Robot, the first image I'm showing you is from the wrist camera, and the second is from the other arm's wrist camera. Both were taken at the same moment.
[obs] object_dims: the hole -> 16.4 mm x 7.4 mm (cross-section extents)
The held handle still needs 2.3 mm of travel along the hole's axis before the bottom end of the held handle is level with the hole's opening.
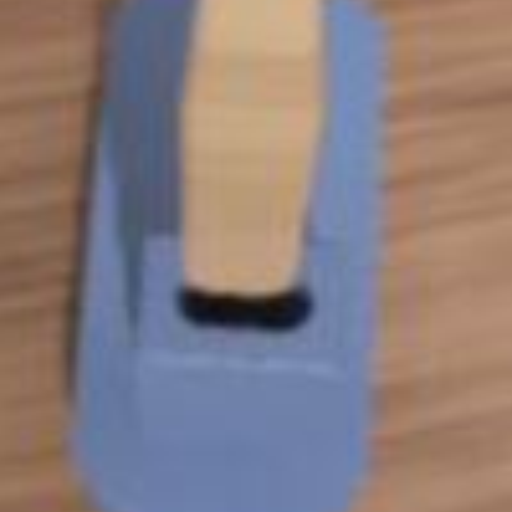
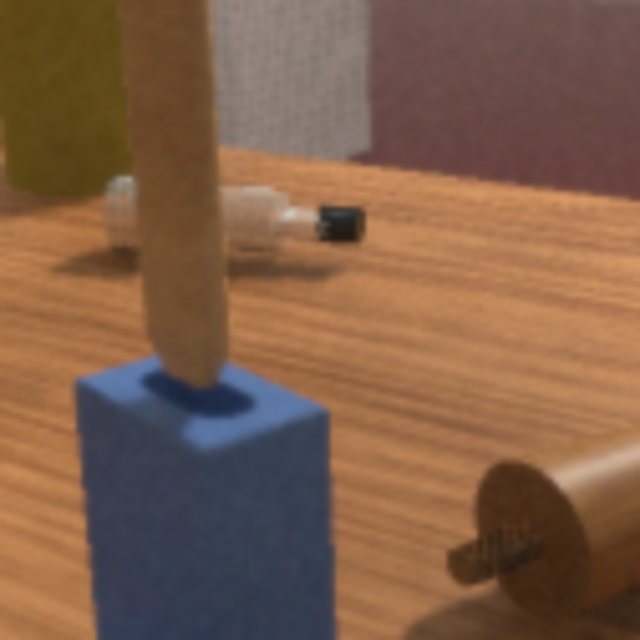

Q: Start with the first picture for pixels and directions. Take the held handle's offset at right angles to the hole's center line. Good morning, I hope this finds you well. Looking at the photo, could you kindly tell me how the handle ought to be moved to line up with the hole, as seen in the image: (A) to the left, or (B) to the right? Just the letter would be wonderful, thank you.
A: B
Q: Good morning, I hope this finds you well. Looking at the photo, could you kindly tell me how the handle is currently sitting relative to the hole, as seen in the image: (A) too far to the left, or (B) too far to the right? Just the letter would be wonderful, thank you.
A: A
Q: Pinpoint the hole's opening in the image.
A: (244, 300)
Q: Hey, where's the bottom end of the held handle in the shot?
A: (237, 283)
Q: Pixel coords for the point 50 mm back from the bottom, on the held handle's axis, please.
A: (250, 109)
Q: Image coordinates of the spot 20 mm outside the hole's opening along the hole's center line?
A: (248, 243)
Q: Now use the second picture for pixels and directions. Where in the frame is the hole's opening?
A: (196, 391)
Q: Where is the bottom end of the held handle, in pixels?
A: (190, 377)
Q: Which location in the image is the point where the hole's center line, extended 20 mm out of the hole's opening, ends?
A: (184, 211)
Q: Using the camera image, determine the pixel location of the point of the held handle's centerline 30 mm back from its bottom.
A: (170, 96)
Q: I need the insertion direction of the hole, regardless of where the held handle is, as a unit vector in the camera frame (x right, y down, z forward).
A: [0.07, 0.95, 0.31]
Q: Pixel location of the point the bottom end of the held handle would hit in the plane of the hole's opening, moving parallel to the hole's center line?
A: (191, 397)
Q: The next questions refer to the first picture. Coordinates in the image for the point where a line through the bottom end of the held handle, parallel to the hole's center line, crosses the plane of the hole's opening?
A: (237, 289)
